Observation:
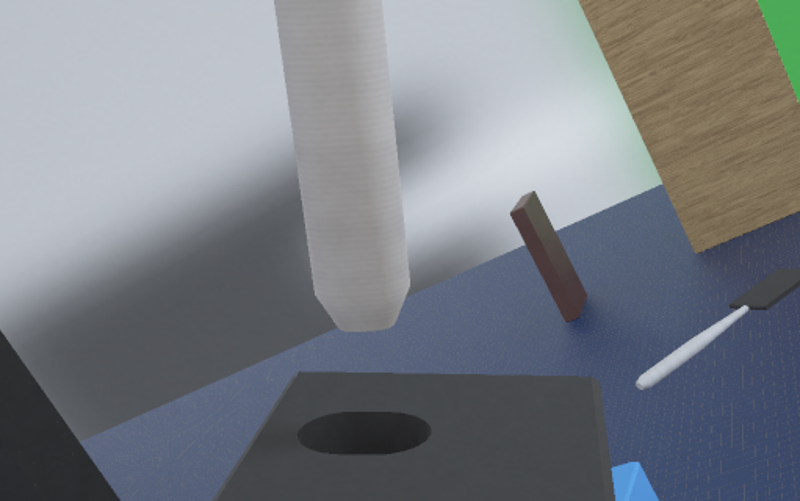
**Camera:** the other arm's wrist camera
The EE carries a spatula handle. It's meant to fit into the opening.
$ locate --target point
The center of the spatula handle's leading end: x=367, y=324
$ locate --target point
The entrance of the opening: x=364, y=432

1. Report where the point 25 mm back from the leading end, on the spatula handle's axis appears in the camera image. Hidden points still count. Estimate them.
x=337, y=76
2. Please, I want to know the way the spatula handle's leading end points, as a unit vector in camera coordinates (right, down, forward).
[0.05, 0.92, 0.39]
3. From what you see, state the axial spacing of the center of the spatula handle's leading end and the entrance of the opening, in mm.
13.2 mm
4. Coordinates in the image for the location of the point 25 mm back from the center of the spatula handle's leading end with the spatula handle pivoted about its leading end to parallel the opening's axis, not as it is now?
x=356, y=74
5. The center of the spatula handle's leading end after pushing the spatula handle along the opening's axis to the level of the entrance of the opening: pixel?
x=372, y=441
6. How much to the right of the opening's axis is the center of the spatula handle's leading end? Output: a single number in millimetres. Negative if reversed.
0.7
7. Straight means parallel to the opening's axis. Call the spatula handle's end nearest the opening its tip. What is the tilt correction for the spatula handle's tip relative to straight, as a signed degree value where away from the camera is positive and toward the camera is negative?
-3°
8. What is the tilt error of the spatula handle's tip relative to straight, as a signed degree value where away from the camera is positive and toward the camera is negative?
+3°
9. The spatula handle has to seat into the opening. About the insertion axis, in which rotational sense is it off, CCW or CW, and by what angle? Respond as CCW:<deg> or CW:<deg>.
CCW:4
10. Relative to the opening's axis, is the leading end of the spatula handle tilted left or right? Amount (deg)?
Right, 4°
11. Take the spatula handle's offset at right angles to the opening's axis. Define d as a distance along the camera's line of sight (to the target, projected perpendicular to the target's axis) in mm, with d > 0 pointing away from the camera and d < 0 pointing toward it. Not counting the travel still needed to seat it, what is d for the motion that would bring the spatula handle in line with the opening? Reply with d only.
2.6
